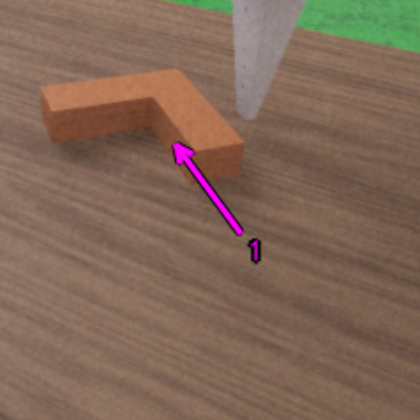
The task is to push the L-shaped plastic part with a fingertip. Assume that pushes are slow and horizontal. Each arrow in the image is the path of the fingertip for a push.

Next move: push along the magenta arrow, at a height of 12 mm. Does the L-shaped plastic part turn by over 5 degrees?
No.
